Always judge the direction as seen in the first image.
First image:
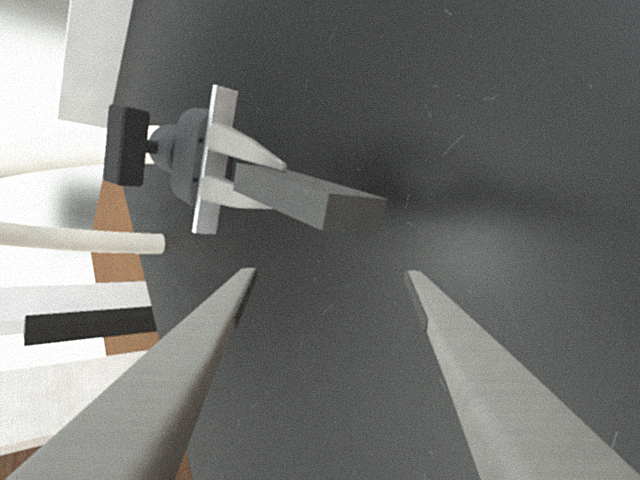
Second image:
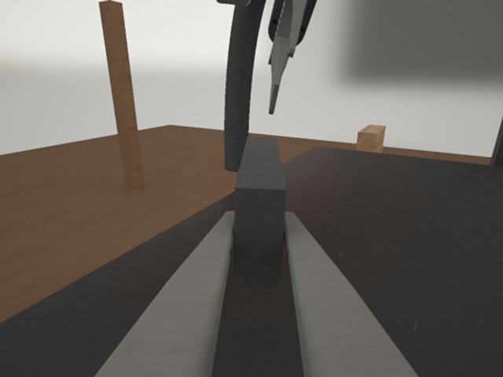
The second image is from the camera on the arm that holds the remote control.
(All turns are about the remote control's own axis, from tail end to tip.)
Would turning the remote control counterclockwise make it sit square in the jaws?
no
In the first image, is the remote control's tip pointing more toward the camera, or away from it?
toward
